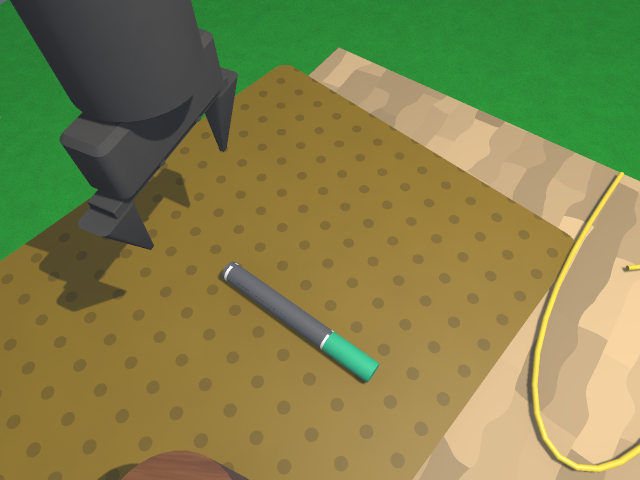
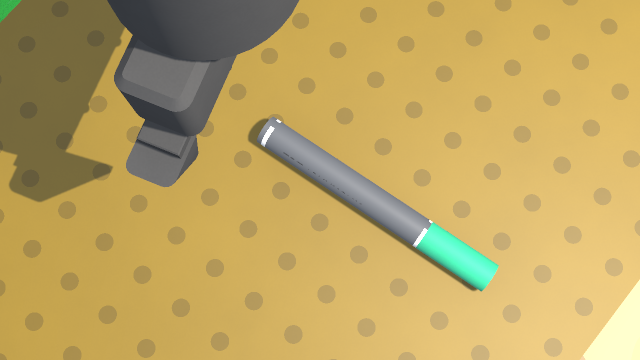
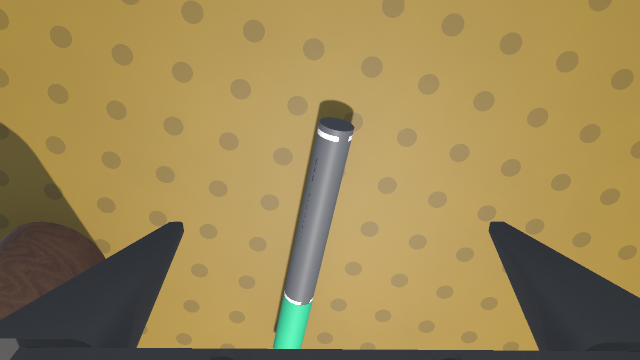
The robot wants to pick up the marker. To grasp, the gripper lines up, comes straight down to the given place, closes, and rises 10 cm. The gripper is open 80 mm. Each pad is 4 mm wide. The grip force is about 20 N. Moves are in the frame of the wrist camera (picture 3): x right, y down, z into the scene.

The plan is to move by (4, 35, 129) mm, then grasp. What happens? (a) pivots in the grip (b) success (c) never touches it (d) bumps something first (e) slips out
b
